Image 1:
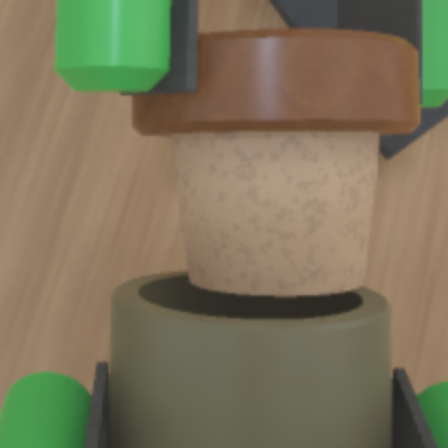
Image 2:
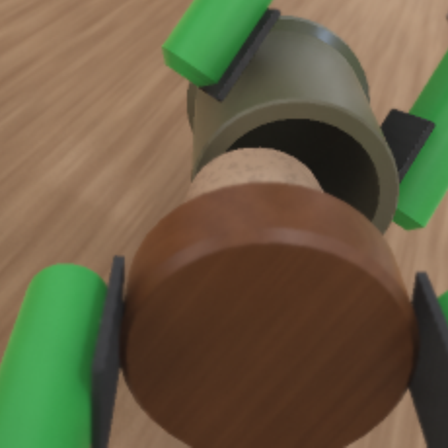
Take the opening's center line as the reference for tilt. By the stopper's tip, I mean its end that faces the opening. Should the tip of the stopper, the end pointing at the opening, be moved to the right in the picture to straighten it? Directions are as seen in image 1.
No
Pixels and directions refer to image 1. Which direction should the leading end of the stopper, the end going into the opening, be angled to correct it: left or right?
left
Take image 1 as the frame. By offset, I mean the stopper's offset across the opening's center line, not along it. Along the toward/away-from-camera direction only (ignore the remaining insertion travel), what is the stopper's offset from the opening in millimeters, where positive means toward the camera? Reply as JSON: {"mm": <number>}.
{"mm": -5.1}
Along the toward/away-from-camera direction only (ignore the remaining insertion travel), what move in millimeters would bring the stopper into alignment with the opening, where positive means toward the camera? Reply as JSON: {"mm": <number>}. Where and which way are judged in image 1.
{"mm": 5.1}
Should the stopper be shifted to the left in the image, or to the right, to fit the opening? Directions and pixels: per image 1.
It should be shifted to the left.
